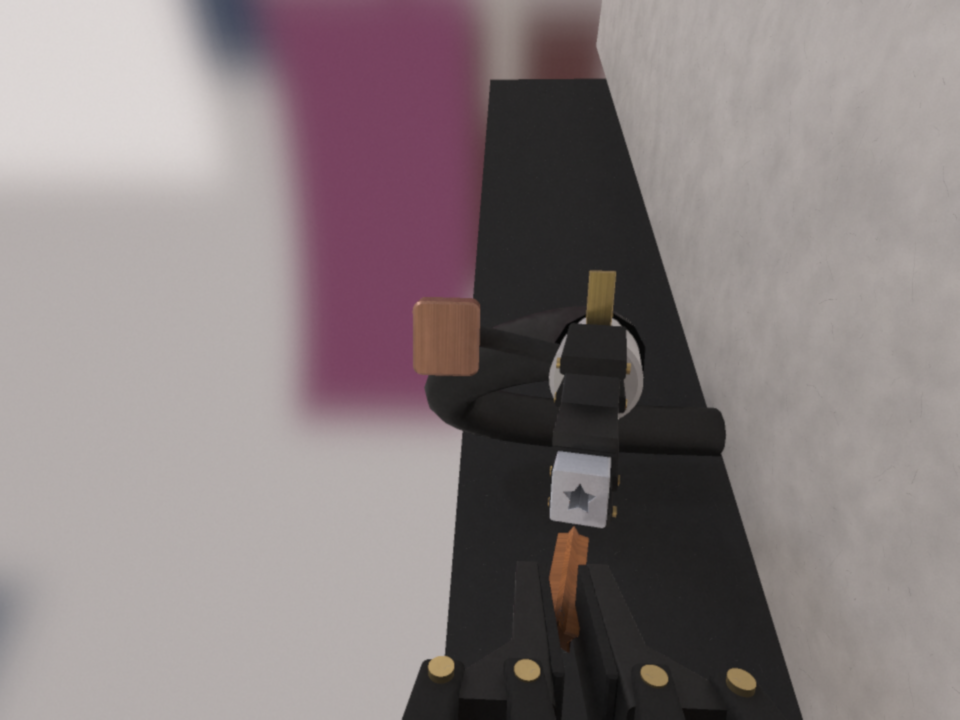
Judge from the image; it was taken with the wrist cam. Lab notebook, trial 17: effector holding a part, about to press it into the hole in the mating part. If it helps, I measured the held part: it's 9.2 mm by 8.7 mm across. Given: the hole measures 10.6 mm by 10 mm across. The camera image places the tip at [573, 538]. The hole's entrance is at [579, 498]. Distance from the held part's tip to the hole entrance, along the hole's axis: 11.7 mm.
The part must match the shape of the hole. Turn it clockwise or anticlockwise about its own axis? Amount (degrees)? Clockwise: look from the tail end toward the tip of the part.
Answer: 0.0°
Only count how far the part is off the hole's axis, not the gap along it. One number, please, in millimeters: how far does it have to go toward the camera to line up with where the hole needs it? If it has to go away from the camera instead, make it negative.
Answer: +7.4 mm
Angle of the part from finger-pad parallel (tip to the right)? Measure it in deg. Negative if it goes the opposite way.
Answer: 13.2
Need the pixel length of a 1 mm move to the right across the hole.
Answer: 3.1
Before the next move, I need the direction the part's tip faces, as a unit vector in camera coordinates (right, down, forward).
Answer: [0.26, -0.23, 0.94]
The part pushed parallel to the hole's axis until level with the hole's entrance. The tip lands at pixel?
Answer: [576, 518]
